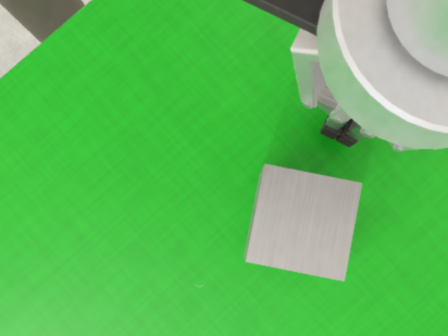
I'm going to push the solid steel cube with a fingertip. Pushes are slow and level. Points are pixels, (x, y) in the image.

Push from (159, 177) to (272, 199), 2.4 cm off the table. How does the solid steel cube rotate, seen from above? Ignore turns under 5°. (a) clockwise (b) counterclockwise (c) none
a
